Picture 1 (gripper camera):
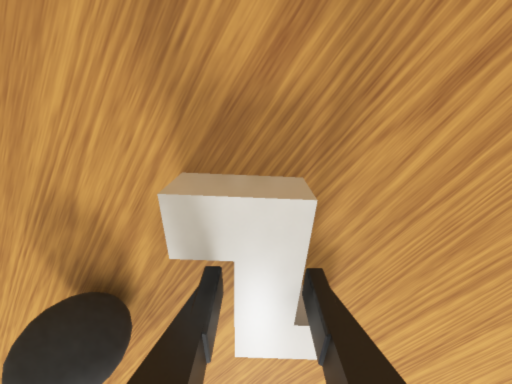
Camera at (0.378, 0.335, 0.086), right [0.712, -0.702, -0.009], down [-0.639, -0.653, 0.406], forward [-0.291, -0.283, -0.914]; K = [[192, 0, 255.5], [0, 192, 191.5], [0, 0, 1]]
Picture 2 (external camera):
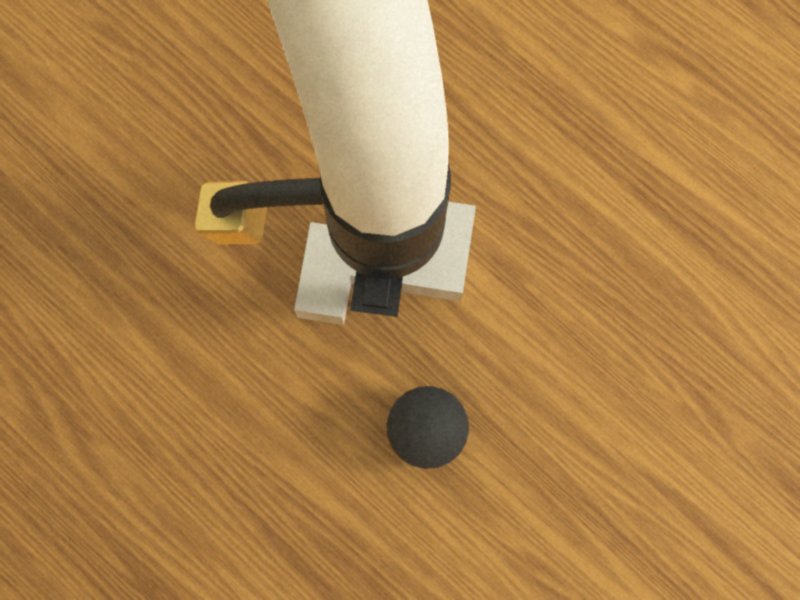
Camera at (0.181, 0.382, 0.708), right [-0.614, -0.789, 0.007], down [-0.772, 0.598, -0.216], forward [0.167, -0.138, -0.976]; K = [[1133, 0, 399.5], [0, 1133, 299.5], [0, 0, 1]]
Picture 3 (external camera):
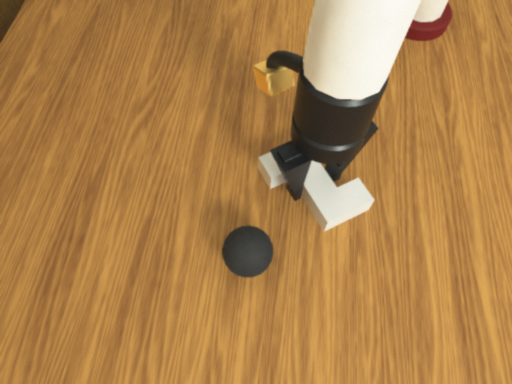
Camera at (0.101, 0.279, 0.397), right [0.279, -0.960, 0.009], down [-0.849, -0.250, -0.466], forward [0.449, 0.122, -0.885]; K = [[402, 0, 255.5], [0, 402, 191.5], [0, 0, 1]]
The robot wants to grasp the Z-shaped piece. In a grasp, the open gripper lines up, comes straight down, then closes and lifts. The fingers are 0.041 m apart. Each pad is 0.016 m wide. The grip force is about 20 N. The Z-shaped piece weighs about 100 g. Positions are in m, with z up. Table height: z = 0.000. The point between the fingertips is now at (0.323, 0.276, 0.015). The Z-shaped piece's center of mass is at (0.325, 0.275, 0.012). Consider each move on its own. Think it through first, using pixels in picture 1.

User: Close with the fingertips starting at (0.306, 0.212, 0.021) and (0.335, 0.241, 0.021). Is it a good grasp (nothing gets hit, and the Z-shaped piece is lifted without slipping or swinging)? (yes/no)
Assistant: Open fingertips: (315, 359) and (327, 315)
Their height above the table: 0.021 m
Way in: clear.
The fingers overlap it by 0.003 m from their tips.
Width at the pads: 0.029 m
Once gripped, the pads press on it head-on.
Weight: about 100 g
Center of mass: (265, 275), 0.048 m horizontally from the middle of where it's gripped
The pads can hold that.
Answer: yes

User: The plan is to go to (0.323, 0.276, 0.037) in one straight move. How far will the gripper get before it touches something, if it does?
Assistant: Path of the gripper's tip: (263, 280) to (264, 325)
Height above the table: 0.015 m to 0.037 m
Nothing is in the way.
Answer: All the way

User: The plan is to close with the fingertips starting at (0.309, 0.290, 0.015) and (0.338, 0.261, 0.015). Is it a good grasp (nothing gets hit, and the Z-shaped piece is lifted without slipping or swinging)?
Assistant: Open fingertips: (223, 279) and (303, 281)
Their height above the table: 0.015 m
Way in: clear.
The fingers overlap it by 0.009 m from their tips.
Width at the pads: 0.029 m
Once gripped, the pads press on it head-on.
Weight: about 100 g
Center of mass: (265, 275), 0.000 m horizontally from the middle of where it's gripped
The pads can hold that.
Answer: Yes.

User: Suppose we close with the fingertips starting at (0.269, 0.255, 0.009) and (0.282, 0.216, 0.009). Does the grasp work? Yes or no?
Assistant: Open fingertips: (224, 332) and (279, 349)
Their height above the table: 0.009 m
Way in: clear.
The fingers overlap it by 0.015 m from their tips.
They only catch its edge, so the first finger pushes it aside.
Answer: No

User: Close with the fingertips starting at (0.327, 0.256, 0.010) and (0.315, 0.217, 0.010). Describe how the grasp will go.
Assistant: Open fingertips: (291, 288) and (317, 329)
Their height above the table: 0.010 m
Way in: a finger hits the Z-shaped piece at (272, 308).
Answer: A finger hits the Z-shaped piece on the way in.
